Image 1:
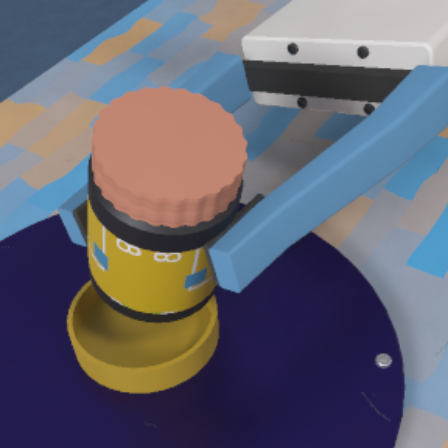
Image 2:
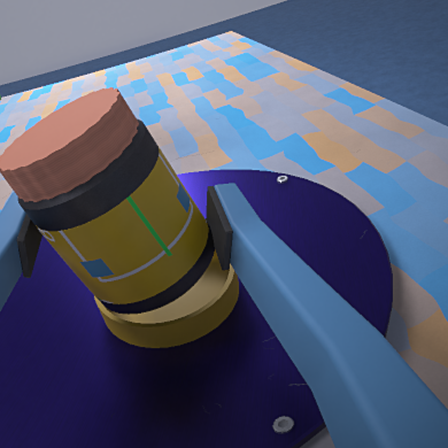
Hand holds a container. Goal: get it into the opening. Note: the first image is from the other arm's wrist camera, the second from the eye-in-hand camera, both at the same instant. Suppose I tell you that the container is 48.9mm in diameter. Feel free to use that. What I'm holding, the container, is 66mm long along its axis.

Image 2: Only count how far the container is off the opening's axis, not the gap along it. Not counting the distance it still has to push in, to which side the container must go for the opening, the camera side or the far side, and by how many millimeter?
To the far side, 10.2 mm.
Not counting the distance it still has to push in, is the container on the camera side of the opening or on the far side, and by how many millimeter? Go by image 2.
On the camera side, 10.2 mm.
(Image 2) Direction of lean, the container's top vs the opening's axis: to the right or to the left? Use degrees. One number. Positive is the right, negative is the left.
-15
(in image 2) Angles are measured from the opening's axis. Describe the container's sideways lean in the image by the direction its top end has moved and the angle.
Left, 15°
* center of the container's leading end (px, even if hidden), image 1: [154, 270]
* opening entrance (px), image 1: [142, 312]
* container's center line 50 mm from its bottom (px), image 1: [166, 178]
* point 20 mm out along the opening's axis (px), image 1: [134, 275]
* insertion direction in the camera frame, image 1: [0.06, 0.63, 0.78]
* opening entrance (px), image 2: [163, 275]
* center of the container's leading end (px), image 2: [157, 266]
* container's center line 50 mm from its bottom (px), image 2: [83, 167]
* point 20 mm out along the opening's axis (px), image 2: [151, 239]
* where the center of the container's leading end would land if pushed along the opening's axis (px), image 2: [165, 291]
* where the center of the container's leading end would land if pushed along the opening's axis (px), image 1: [158, 295]
